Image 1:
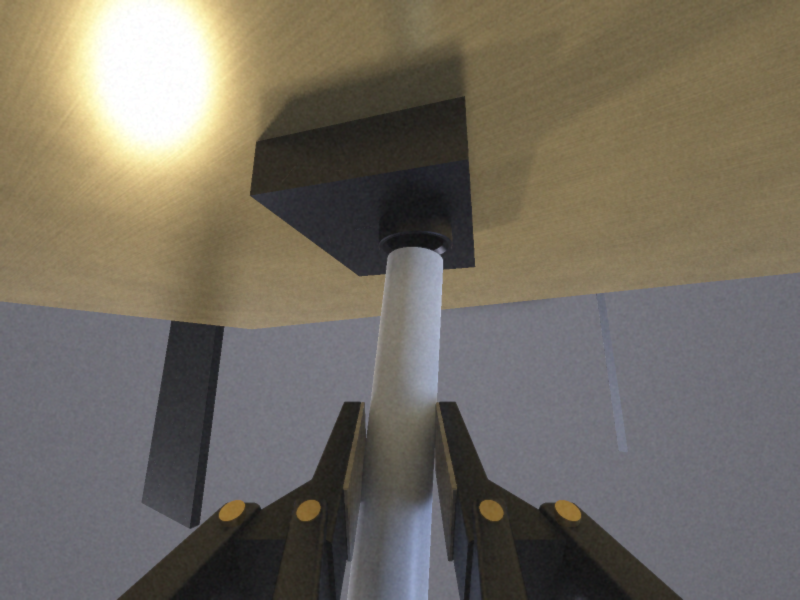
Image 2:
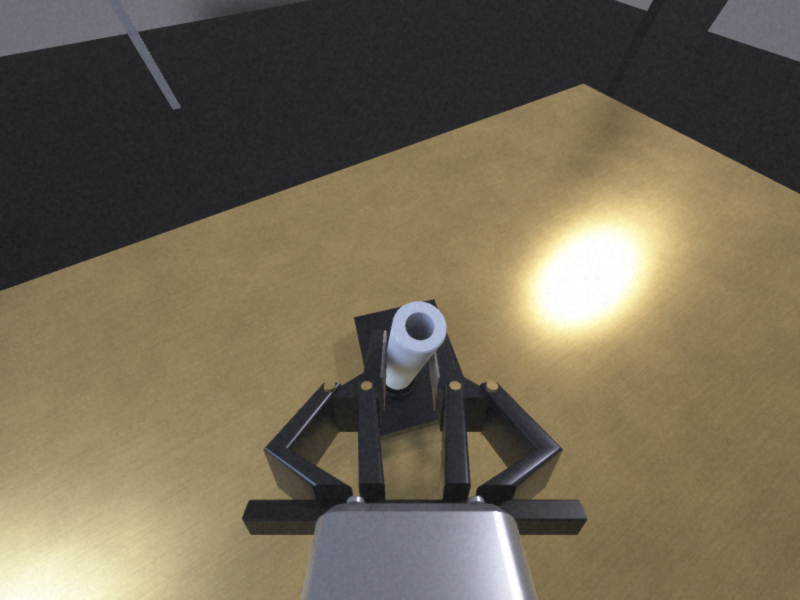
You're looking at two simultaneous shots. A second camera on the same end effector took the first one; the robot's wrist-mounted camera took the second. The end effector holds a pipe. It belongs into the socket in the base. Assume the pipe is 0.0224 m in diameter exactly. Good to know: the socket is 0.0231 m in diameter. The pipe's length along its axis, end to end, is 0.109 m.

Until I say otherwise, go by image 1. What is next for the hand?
Swing the pipe's tail end 5 degrees right and 8 degrees farther from the camera, pivoting on its tip. Then slide it straight in.
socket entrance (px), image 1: [415, 247]
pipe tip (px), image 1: [415, 261]
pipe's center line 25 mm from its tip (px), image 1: [410, 320]
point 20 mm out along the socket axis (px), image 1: [415, 295]
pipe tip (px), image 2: [397, 373]
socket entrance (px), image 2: [397, 376]
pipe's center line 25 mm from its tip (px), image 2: [400, 366]
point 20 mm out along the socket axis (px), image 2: [397, 366]
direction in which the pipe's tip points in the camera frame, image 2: [-0.09, 0.40, 0.91]
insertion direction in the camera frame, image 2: [0.00, 0.53, 0.85]
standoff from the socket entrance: 6.0 mm
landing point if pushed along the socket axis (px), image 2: [397, 376]
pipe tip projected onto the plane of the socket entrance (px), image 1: [415, 247]
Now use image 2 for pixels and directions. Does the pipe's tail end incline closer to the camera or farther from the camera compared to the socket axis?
closer
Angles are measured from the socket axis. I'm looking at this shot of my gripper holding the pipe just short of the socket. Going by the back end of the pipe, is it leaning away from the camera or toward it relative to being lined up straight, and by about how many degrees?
Toward the camera, 8°
